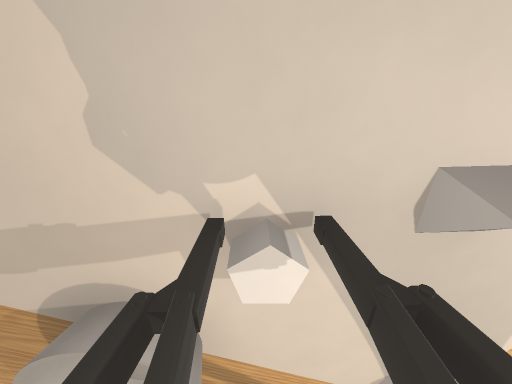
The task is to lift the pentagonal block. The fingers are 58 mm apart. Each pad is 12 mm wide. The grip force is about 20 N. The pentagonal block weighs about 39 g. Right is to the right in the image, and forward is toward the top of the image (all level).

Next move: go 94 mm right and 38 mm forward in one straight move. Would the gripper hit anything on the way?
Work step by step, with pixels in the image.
Path of the gripper's tip: (269, 224) to (433, 167)
Height above the table: 8 mm to 8 mm
After 77 mm, a finger hits the steel pyramid at (457, 180).
Answer: Yes.
